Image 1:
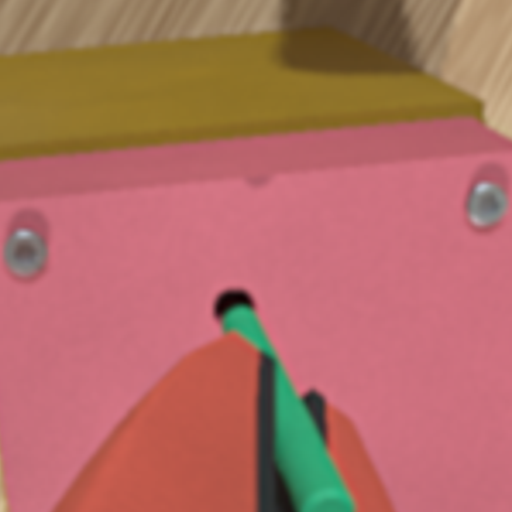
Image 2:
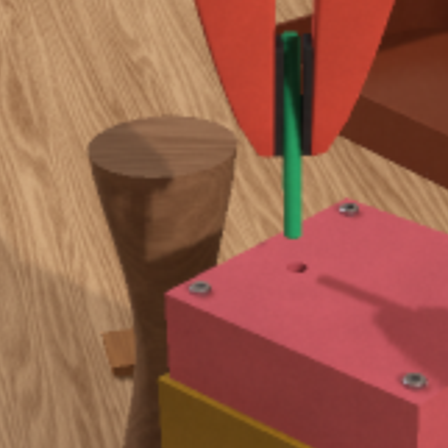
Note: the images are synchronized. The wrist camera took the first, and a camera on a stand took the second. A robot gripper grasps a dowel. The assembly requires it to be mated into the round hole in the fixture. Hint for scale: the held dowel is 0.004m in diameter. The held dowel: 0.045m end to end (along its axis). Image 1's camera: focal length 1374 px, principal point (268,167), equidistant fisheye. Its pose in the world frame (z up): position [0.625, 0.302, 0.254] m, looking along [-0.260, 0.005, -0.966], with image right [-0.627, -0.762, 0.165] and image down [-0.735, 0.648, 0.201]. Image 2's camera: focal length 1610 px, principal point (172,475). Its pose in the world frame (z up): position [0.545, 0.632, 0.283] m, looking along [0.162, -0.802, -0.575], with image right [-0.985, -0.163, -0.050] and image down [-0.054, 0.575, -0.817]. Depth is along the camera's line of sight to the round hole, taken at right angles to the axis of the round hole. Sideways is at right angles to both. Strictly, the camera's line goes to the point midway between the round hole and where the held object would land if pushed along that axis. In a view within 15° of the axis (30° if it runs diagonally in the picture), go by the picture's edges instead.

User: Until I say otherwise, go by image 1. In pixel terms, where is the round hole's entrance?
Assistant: (234,308)
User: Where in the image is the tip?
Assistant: (240,324)
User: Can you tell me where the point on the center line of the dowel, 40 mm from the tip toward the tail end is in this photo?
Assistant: (315,485)
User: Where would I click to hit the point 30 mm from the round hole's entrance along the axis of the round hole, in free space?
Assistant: (282,410)
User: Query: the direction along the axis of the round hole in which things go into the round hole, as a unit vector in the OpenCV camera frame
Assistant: [-0.16, -0.20, 0.97]
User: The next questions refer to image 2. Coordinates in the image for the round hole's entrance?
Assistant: (296,267)
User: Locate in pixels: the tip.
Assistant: (293,236)
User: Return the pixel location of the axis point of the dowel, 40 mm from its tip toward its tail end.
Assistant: (290,60)
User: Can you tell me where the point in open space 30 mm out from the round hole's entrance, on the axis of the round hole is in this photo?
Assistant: (296,140)
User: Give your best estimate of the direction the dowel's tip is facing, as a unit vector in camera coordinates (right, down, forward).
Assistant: [0.06, 0.82, 0.57]
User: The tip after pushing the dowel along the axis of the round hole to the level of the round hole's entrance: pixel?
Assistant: (293,267)
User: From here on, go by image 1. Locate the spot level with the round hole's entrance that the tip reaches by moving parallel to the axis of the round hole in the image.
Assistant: (230,302)
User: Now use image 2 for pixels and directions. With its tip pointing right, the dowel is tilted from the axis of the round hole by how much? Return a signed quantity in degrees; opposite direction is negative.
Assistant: 0
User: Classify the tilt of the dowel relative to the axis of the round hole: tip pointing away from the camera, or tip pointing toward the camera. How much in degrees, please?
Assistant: 0°
